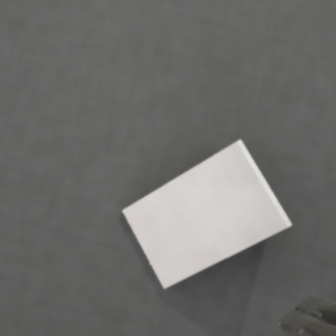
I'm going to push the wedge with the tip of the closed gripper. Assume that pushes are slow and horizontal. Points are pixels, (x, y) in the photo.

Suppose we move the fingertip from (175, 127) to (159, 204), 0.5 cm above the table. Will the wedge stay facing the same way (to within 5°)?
No
